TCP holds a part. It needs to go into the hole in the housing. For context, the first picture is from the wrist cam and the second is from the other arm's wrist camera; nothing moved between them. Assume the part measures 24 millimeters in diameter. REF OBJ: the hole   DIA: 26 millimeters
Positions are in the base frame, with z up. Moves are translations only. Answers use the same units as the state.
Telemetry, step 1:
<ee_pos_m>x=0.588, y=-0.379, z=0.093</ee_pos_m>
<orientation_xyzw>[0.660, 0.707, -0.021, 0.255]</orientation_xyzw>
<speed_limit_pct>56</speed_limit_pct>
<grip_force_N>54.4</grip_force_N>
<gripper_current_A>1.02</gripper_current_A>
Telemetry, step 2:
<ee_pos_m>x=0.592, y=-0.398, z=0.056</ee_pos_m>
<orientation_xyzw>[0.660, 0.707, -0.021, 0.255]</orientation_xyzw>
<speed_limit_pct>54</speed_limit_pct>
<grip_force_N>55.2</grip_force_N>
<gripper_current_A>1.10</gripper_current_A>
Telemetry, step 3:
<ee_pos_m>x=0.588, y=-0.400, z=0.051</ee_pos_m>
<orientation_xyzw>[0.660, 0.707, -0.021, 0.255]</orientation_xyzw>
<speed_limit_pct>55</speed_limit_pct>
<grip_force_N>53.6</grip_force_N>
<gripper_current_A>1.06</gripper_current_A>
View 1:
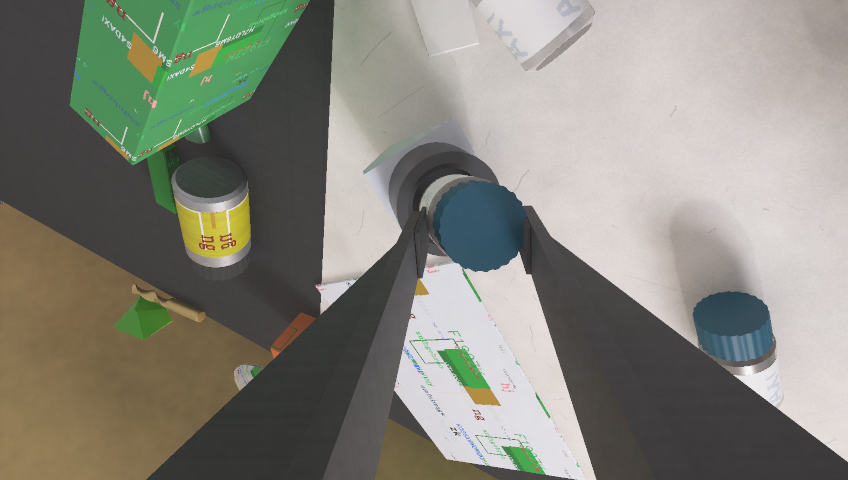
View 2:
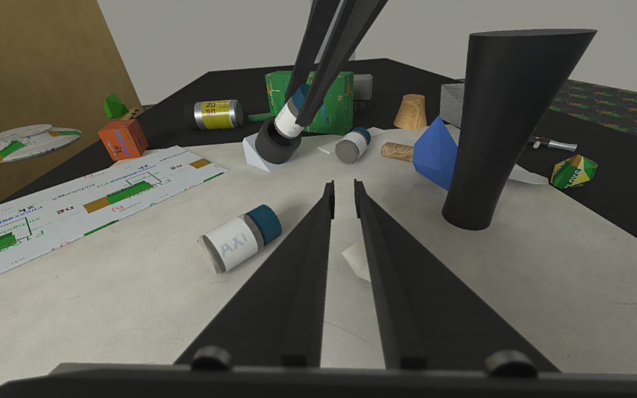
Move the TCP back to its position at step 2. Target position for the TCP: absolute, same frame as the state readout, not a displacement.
x=0.592, y=-0.398, z=0.056
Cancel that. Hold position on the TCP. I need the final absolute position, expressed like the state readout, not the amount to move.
x=0.588, y=-0.400, z=0.051
